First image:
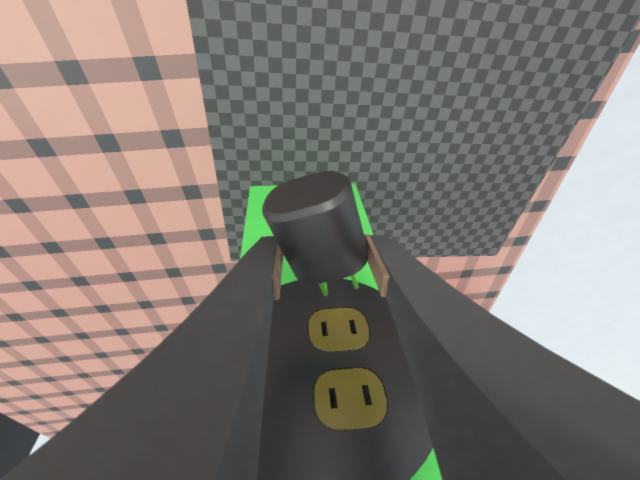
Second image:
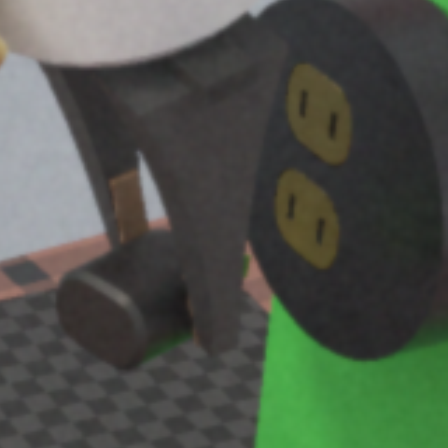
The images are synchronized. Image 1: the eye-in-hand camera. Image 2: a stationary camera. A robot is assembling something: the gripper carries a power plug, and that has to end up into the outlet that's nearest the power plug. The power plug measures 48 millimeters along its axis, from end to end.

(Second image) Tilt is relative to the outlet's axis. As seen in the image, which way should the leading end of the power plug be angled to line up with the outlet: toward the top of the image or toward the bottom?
bottom
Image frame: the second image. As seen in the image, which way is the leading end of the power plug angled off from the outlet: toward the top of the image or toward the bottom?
top
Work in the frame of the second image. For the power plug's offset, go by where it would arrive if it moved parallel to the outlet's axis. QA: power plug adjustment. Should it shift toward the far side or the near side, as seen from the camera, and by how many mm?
Near side, 2.7 mm
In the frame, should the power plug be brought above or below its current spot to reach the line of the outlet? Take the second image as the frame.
Above
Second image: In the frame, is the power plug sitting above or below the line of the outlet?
Below
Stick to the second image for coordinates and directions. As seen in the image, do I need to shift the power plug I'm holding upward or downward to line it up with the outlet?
upward
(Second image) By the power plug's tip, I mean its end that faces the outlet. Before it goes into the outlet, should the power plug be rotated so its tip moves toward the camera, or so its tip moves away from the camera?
It should be rotated so its tip moves toward the camera.
